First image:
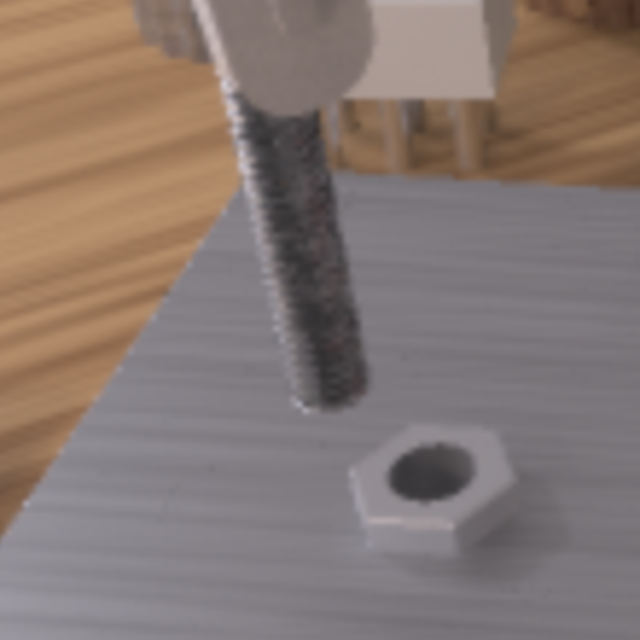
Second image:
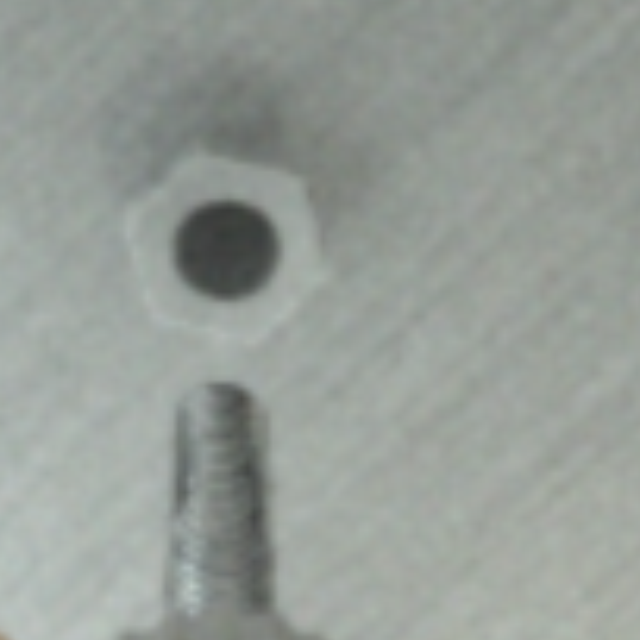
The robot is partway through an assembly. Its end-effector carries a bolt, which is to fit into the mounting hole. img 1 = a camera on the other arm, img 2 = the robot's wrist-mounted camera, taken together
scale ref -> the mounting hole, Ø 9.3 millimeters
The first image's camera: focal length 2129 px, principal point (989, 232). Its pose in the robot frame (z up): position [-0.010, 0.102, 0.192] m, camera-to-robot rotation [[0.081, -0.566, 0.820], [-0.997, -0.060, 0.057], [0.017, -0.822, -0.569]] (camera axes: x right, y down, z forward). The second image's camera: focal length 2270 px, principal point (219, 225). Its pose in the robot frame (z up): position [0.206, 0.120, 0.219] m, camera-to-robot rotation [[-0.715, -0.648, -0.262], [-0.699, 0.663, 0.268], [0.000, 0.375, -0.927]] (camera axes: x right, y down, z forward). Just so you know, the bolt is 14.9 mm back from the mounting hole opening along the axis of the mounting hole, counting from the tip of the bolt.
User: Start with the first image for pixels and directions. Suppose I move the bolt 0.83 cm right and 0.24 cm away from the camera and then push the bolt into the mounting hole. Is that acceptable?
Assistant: Yes. It's already straight, so go ahead.
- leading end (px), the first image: (330, 391)
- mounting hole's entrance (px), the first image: (432, 472)
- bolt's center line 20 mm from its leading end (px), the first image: (296, 224)
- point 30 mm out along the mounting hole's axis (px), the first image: (391, 237)
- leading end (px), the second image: (219, 423)
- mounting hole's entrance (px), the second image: (226, 250)
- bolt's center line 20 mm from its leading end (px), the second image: (219, 552)
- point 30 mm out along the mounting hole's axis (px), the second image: (227, 412)
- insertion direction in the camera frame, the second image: [0.00, -0.37, 0.93]
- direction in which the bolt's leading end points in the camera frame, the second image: [0.00, -0.37, 0.93]
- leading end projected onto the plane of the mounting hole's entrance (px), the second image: (219, 344)
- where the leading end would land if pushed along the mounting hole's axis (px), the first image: (353, 503)
